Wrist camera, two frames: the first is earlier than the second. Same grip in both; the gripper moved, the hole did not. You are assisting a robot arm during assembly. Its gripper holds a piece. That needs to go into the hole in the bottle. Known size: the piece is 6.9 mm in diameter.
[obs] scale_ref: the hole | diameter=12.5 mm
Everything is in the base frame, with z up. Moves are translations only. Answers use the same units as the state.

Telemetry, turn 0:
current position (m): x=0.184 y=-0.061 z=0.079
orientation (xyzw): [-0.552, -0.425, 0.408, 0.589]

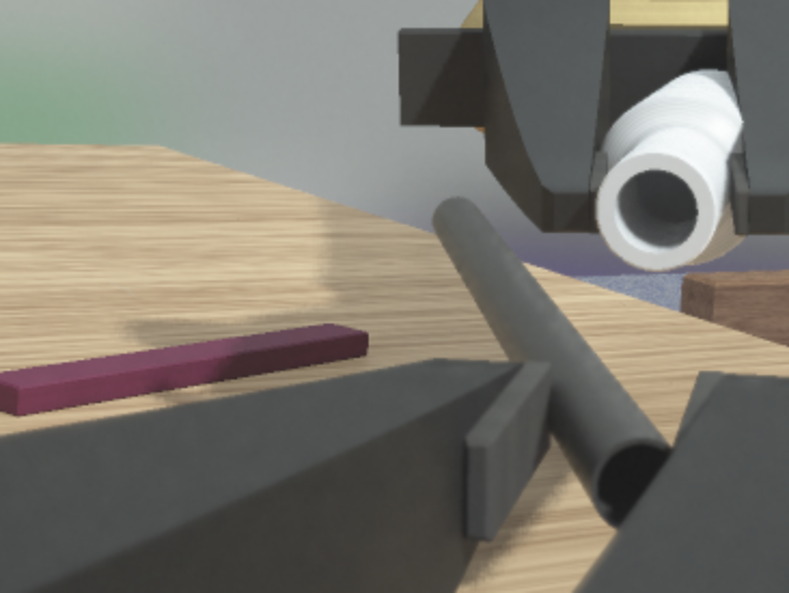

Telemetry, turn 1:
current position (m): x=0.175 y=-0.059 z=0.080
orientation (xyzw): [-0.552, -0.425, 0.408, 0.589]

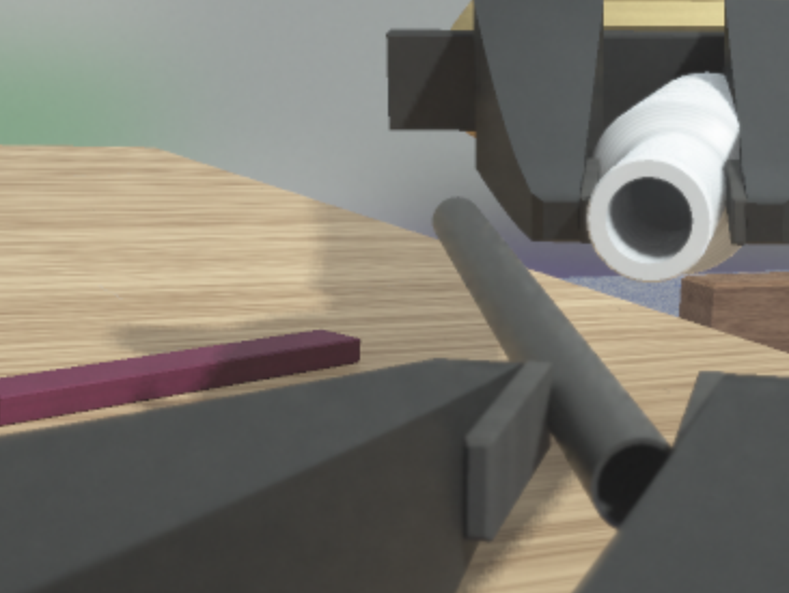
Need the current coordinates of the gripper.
x=0.175 y=-0.059 z=0.080
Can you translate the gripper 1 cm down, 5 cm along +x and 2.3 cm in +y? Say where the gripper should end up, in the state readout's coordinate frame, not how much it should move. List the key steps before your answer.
Now at x=0.175 y=-0.059 z=0.080
Move by x=0.050 y=0.023 z=-0.010
x: 0.175 + 0.050 = 0.225
y: -0.059 + 0.023 = -0.036
z: 0.080 - 0.010 = 0.070
=> x=0.225 y=-0.036 z=0.070
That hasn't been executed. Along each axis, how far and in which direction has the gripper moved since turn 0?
x=-0.009 y=0.002 z=0.001
